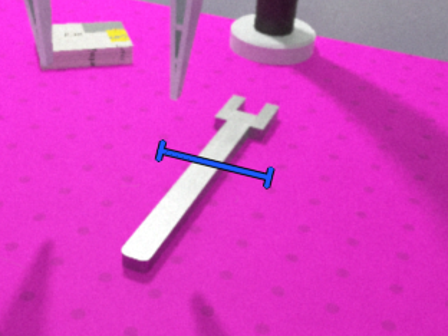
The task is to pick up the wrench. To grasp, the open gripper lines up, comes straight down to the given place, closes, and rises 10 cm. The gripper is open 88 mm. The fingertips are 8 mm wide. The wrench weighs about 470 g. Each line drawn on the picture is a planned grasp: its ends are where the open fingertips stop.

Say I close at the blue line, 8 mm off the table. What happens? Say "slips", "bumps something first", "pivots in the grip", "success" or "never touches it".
success
